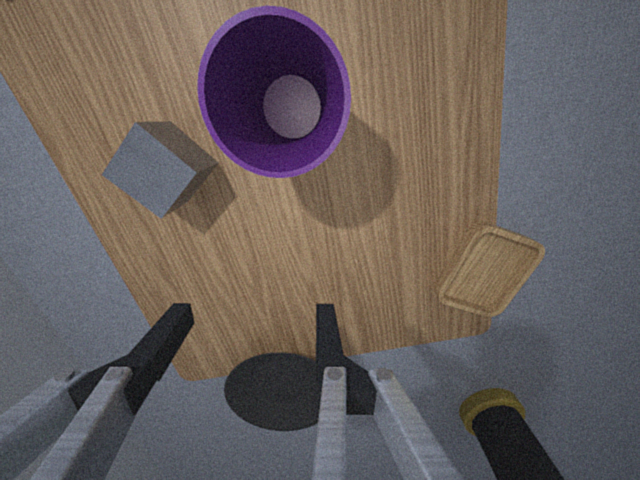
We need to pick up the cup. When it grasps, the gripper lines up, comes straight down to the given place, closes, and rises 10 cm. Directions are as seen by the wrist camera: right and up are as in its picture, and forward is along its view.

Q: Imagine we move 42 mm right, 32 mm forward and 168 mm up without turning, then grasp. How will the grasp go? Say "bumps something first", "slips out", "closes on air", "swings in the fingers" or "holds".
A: closes on air

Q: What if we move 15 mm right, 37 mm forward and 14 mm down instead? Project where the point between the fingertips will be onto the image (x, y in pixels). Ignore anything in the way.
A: (296, 320)

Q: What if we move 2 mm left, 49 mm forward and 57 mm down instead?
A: (270, 384)
